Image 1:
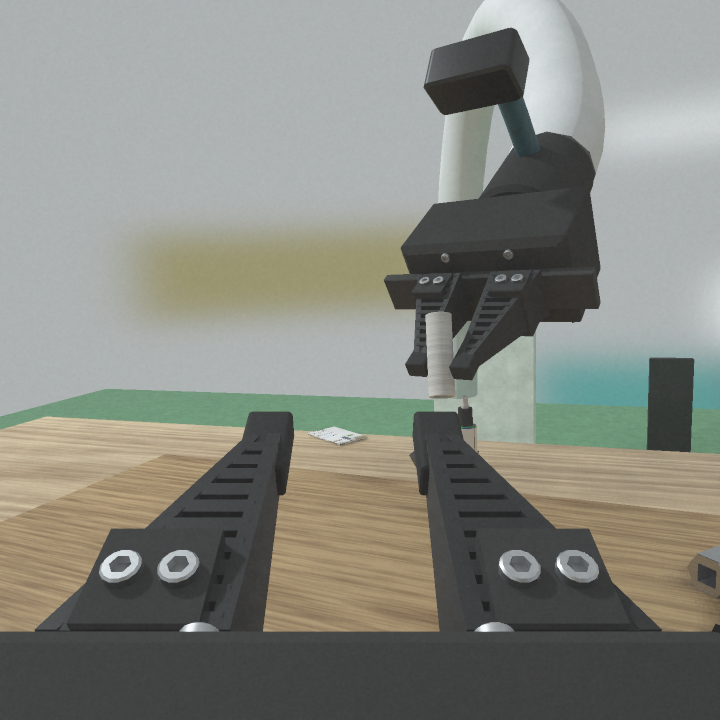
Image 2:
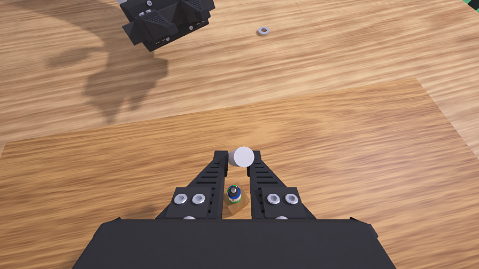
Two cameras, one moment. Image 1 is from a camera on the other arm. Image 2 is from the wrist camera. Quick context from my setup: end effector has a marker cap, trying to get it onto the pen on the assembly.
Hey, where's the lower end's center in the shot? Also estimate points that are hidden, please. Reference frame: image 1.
(442, 397)

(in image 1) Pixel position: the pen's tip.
(464, 396)

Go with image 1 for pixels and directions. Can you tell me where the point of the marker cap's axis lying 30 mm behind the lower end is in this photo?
(439, 332)

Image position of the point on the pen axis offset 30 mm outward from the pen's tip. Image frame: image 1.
(464, 334)

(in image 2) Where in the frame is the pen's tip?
(233, 189)

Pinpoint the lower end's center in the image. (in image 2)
(234, 158)

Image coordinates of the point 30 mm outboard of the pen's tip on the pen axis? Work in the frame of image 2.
(231, 181)

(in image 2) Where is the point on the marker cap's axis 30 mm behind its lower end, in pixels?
(241, 157)

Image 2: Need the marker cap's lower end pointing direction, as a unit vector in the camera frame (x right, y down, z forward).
[-0.17, 0.15, 0.97]

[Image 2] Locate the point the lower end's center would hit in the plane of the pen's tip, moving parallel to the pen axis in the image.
(234, 159)

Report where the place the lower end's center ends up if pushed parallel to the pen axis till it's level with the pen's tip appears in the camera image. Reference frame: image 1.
(442, 405)

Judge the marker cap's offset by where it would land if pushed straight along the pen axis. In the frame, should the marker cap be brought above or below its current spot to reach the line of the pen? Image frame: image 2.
Below

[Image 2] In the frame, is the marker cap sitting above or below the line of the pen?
Above

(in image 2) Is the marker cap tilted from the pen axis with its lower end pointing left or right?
Left

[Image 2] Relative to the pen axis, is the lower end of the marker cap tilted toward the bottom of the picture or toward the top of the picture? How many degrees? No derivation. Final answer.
Up, 16°

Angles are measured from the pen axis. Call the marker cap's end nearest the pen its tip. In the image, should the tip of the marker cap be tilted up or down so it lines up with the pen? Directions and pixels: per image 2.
down

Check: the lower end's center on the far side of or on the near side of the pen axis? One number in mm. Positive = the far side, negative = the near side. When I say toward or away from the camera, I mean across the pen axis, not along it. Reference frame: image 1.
-20.4
